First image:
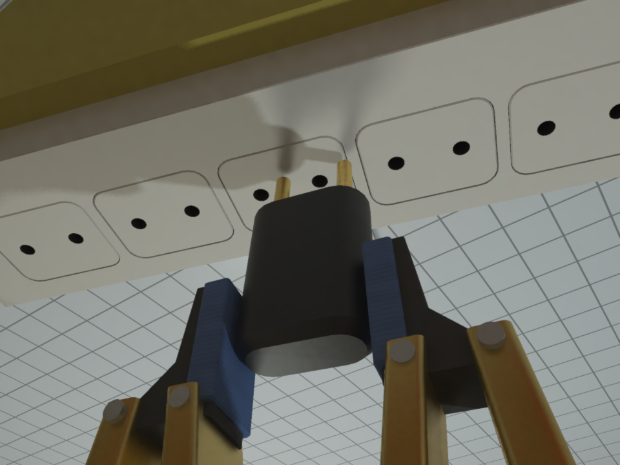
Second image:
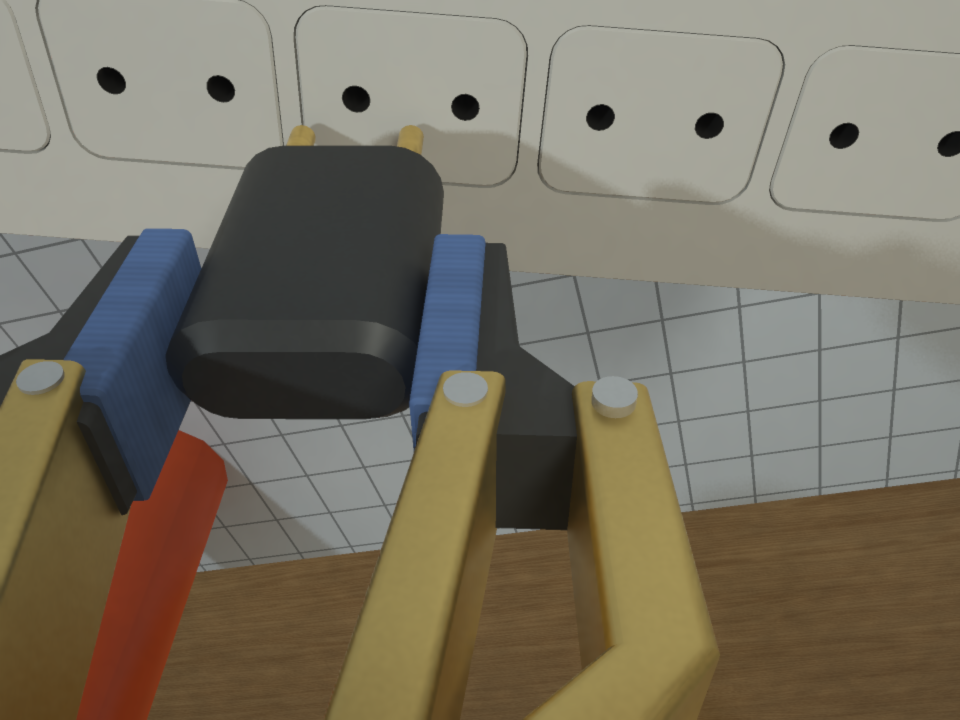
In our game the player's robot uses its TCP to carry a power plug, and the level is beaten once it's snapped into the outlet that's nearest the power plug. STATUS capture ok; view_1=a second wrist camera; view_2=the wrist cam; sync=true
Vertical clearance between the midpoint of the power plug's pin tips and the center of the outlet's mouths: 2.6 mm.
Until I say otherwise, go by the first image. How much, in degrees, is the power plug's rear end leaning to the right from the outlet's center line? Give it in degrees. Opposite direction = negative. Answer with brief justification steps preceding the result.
Tip at (313, 173)
50 mm back along its center line: (307, 307)
If it were straight, that would be at (314, 307)
The difference has a component of 7.3 px to the left
At about 4.38 px/mm, that's 7.3 / 4.38 = 1.7 mm
Its rear end leans asin(1.7 / 50) = 2° that way, so its tip points to the right
Answer: -2
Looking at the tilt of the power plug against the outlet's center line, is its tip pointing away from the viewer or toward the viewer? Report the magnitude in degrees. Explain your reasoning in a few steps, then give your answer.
Tip at (313, 173)
50 mm back along its center line: (307, 307)
If it were straight, that would be at (314, 307)
The difference has a component of 0.8 px away from the viewer
At about 2.75 px/mm, that's 0.8 / 2.75 = 0.3 mm
Its rear end leans asin(0.3 / 50) = 0° that way
Answer: 0 degrees
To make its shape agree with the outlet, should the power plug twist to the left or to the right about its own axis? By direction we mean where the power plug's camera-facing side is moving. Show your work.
Across its tip, its midline runs from (277, 183) to (351, 162)
Matched to the outlet, that would run from (276, 181) to (351, 164)
So it's rolled about 4° to the left
Answer: Right
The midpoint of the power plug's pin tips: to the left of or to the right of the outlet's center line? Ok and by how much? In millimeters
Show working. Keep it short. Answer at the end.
Tip at (313, 173), outlet at (290, 188)
Gap along the axis ≈ 2.6 mm
Pushed straight in, it lands at (313, 167)
Its miss has a component of 22.9 px to the right
Scale that way ≈ 3.3 px/mm
Offset = 22.9 / 3.3 = 6.9 mm
Answer: 6.9 mm right
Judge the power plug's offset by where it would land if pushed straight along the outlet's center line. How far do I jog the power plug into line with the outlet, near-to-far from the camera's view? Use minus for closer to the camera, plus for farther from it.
+8.0 mm
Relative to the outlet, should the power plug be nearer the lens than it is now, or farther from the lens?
Farther
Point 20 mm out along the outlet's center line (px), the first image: (288, 233)
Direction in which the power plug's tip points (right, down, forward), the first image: [0.03, -0.69, 0.72]
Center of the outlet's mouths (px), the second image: (410, 103)
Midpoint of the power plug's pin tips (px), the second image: (357, 135)
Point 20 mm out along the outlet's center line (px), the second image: (396, 160)
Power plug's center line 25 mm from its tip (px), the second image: (337, 213)
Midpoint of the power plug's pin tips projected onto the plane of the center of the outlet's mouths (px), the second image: (359, 128)
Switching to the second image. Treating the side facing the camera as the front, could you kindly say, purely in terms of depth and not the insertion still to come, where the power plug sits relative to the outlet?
Behind it
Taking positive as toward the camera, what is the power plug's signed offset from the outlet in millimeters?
-7.7 mm
